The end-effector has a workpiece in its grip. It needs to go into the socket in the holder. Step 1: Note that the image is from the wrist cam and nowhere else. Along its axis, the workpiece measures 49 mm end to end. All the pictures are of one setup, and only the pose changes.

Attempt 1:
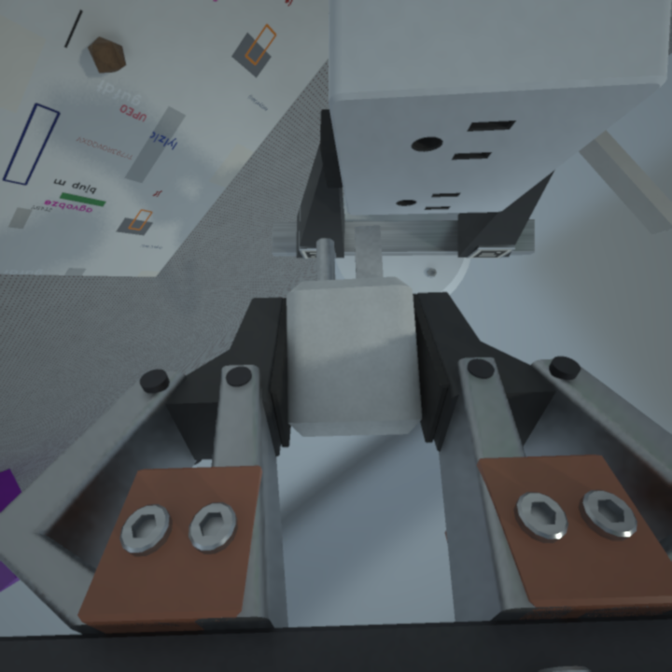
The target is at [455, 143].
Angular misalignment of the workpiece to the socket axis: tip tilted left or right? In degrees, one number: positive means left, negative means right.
4
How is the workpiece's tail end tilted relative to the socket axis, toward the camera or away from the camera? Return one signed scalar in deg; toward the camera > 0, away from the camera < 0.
13
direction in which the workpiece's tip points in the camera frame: [-0.03, -0.98, 0.18]

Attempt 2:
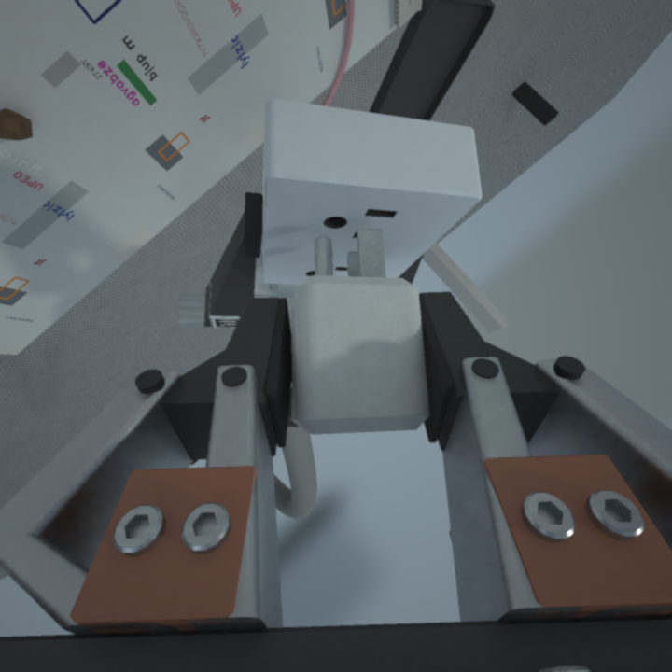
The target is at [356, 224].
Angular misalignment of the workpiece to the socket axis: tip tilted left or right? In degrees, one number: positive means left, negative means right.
0
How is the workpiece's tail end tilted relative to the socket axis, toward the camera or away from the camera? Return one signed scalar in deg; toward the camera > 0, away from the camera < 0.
2
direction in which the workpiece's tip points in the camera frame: [-0.04, -0.98, 0.22]

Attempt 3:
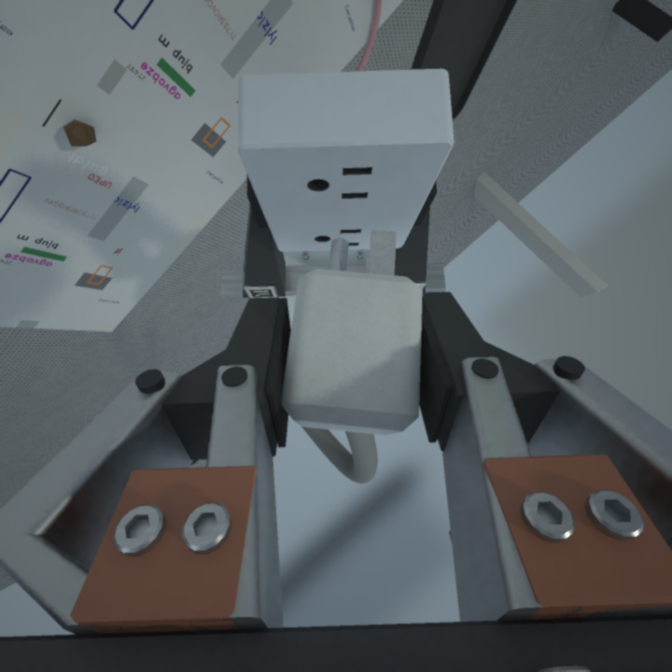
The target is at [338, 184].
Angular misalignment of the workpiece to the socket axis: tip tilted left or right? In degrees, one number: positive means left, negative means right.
-7
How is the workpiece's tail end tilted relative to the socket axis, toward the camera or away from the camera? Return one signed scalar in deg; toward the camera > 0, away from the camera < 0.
10
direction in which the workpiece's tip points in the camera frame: [0.10, -0.95, 0.29]

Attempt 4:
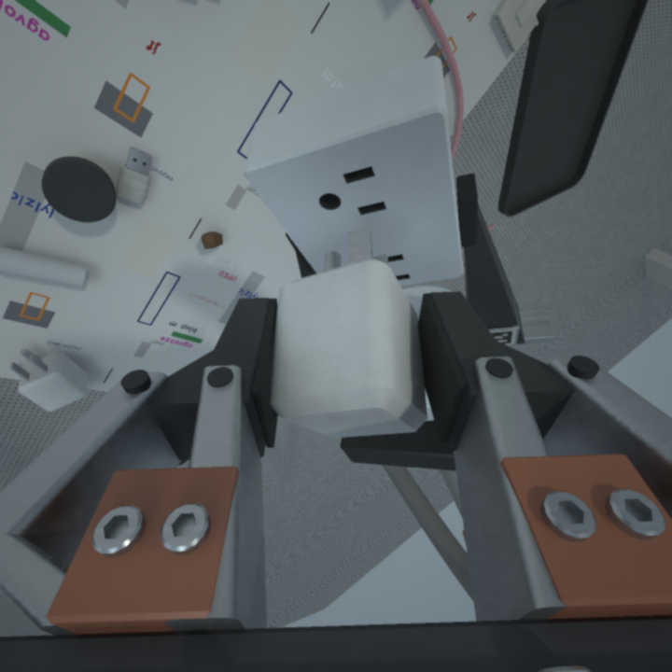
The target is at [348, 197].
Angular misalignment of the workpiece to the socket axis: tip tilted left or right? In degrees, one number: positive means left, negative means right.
3
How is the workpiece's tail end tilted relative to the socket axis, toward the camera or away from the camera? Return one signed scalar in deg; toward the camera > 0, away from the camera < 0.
2
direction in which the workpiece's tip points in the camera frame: [0.01, -0.90, 0.43]

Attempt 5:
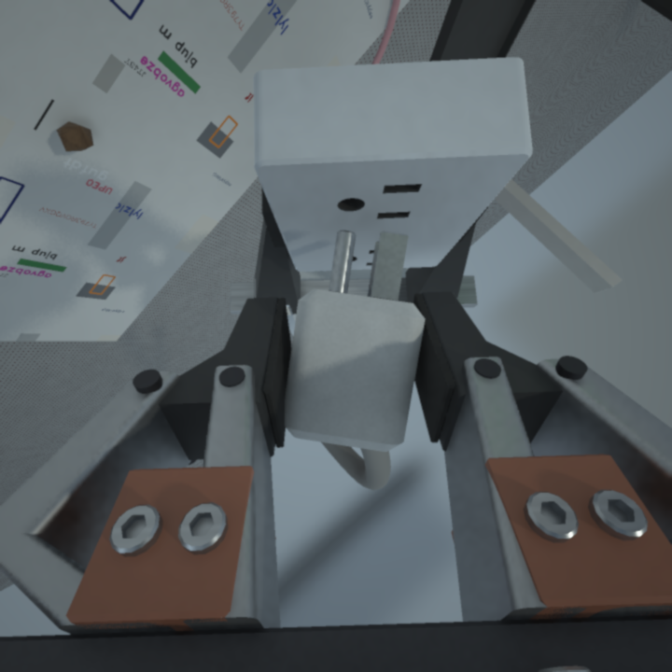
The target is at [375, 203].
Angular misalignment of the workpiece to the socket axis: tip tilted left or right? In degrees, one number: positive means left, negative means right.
-12
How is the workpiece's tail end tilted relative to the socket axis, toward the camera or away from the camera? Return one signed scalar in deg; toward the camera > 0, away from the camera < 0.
-10
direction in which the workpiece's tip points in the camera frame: [0.15, -0.98, -0.09]
